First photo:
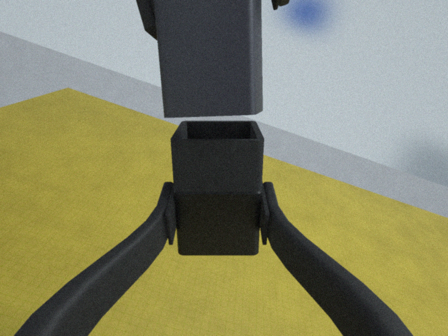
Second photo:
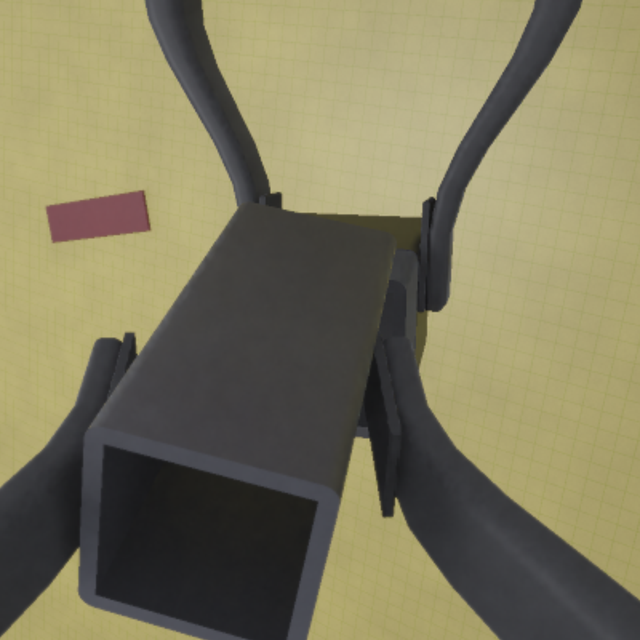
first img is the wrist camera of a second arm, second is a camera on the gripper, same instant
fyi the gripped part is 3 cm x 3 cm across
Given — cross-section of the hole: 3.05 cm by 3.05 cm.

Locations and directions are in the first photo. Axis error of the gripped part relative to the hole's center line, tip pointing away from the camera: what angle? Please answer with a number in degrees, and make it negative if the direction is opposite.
-8
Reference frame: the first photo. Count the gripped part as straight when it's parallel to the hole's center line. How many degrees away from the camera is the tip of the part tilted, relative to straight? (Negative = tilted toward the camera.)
-8°
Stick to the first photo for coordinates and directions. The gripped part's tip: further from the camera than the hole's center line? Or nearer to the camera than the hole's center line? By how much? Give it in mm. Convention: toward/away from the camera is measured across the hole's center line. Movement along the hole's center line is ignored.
18.6 mm nearer
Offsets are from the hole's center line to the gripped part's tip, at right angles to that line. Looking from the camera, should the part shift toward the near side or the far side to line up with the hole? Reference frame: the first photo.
Far side
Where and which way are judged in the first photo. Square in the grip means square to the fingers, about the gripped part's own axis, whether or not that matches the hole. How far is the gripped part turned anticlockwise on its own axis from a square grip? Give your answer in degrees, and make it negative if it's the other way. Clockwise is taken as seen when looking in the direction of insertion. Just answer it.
-8
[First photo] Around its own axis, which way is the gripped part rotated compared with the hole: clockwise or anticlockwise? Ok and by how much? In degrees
12° clockwise
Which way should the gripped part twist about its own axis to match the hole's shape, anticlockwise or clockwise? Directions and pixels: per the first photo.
Anticlockwise
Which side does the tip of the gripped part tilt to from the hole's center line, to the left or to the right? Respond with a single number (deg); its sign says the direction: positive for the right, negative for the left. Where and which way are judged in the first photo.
2
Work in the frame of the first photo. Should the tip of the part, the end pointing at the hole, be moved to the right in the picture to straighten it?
No
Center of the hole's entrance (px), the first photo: [218, 129]
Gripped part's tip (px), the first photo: [218, 113]
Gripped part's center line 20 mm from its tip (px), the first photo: [215, 54]
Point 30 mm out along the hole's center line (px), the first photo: [217, 54]
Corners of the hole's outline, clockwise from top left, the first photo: [186, 121], [250, 121], [257, 138], [177, 138]
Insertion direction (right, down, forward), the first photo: [0.00, 0.93, 0.36]
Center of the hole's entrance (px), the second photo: [318, 357]
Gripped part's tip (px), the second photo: [304, 288]
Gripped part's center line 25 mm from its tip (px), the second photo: [277, 355]
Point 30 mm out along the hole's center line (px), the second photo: [282, 423]
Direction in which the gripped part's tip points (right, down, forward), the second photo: [0.23, -0.46, 0.86]
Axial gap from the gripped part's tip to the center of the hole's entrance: 10.1 mm
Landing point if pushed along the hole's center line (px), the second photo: [316, 272]
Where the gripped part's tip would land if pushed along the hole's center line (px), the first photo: [218, 141]
